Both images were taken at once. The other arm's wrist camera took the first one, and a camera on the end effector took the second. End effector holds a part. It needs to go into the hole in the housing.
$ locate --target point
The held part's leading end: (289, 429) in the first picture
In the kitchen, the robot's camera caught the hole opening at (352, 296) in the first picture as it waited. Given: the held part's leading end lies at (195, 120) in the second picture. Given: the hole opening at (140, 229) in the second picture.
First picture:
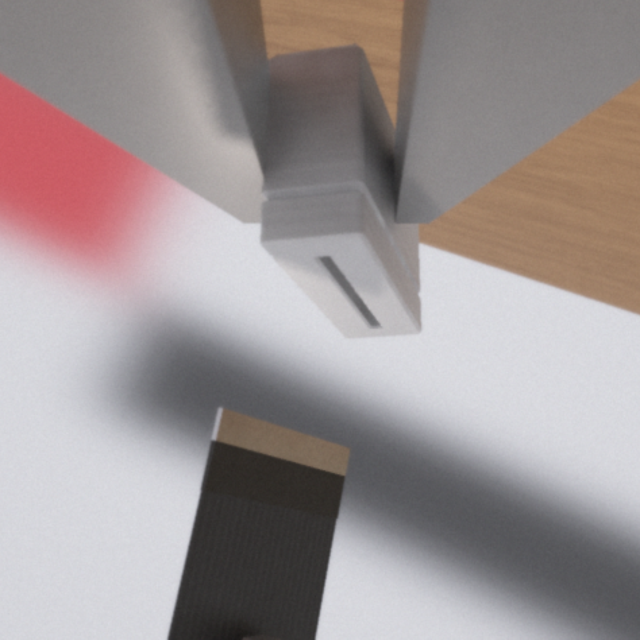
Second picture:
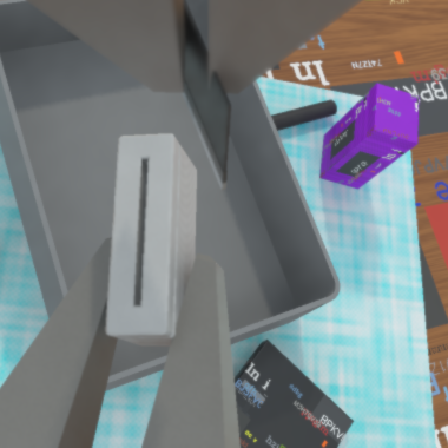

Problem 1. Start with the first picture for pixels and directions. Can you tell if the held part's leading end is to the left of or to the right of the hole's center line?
Left

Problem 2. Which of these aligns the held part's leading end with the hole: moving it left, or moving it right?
Right

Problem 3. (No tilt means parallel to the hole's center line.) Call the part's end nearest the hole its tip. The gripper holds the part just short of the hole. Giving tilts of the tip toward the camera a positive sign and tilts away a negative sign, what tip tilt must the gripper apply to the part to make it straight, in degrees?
-4°

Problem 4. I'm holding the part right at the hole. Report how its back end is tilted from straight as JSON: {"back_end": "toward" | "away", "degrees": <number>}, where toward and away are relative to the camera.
{"back_end": "away", "degrees": 4}

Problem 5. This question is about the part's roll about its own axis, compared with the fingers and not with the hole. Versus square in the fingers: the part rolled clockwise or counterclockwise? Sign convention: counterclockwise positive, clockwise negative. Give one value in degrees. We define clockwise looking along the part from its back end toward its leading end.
+22

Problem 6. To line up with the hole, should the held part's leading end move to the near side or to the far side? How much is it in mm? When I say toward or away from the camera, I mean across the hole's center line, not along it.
Near side, 19 mm

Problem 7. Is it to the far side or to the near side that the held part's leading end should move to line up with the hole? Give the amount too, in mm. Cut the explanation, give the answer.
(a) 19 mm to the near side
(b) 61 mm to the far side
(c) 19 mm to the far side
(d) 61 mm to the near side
a

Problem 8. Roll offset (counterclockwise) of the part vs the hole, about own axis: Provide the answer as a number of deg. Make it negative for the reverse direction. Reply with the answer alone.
+22

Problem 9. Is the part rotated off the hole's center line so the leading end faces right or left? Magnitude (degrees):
Right, 10°

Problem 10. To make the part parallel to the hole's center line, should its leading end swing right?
No
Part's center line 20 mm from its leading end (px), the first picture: (258, 585)
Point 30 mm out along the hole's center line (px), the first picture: (352, 559)
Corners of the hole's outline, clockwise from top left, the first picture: (316, 257), (328, 256), (381, 327), (371, 328)
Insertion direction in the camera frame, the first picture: [0.00, -0.93, 0.38]
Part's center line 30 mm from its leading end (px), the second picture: (192, 42)
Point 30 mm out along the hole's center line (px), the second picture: (88, 184)
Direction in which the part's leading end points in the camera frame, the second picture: [-0.03, 0.40, 0.92]
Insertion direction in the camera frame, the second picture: [0.15, 0.39, 0.91]
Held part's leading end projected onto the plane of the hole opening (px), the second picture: (208, 144)
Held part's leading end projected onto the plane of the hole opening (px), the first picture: (292, 338)

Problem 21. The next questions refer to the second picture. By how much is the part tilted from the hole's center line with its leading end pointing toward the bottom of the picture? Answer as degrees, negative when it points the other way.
+1
